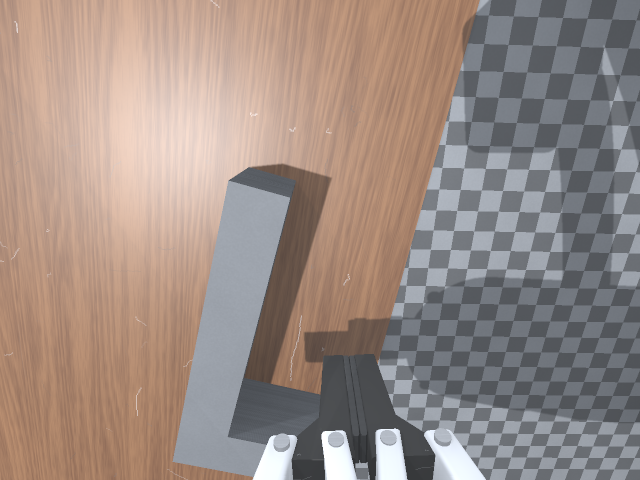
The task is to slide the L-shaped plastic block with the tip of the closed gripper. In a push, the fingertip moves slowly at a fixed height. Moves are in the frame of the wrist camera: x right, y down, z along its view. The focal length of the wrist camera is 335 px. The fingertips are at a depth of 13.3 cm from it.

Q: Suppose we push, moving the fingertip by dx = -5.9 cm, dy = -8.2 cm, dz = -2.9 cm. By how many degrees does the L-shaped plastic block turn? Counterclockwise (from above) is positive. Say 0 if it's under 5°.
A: 26

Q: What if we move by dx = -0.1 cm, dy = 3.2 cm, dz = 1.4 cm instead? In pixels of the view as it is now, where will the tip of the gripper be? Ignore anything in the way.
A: [344, 429]
